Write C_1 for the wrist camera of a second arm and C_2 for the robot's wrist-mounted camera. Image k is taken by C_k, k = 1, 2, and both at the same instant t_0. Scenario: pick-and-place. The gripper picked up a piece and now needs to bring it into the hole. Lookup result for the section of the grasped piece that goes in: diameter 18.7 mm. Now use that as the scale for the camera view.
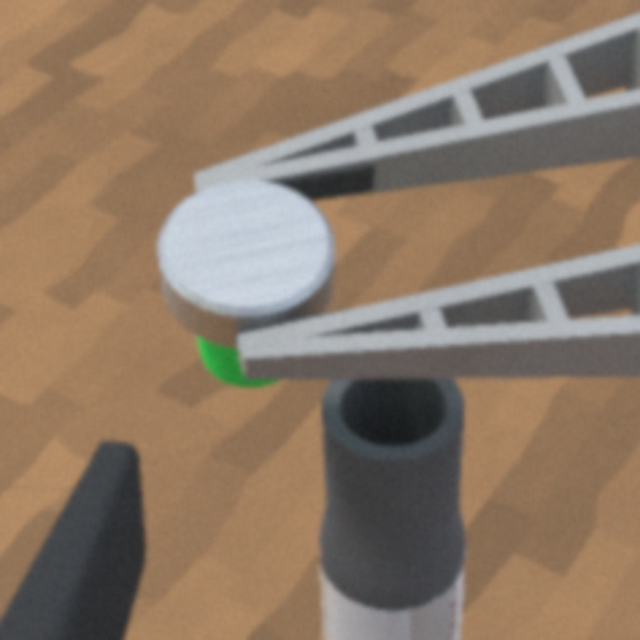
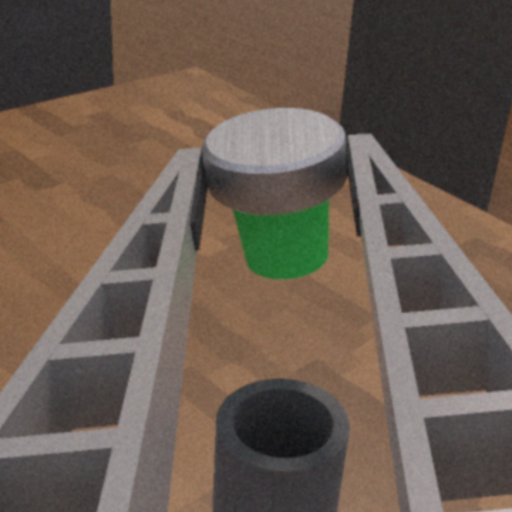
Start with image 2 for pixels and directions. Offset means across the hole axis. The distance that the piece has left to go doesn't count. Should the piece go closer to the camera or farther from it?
Closer
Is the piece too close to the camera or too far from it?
Too far
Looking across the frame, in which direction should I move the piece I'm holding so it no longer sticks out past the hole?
To the right.
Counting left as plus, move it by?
-2.1 mm
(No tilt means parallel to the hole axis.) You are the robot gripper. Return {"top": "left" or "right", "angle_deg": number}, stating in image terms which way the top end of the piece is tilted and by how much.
{"top": "left", "angle_deg": 9.9}
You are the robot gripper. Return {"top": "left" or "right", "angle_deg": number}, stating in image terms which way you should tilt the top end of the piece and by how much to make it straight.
{"top": "right", "angle_deg": 9.9}
